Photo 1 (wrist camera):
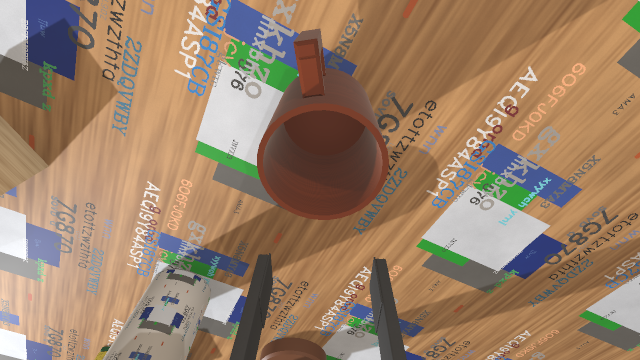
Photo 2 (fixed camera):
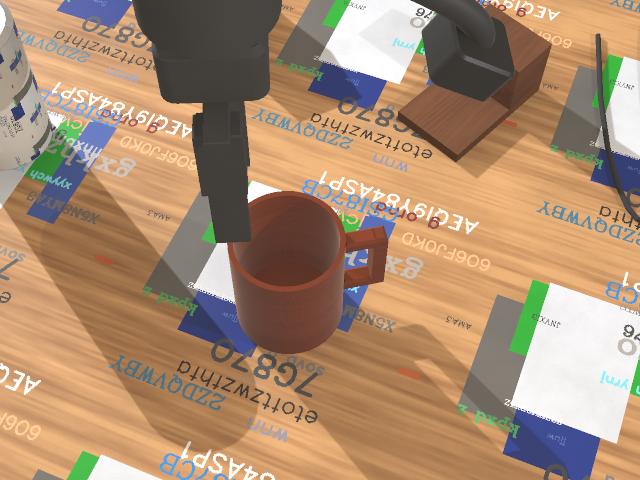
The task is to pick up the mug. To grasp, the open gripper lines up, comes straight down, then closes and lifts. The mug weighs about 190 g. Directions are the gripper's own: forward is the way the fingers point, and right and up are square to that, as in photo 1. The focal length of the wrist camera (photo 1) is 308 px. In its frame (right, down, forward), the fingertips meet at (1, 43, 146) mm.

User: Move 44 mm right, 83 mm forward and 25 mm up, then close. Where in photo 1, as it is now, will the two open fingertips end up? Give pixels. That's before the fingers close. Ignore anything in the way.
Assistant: (356, 148) and (428, 150)

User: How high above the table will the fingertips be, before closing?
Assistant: 50 mm

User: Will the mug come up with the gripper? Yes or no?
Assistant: Yes
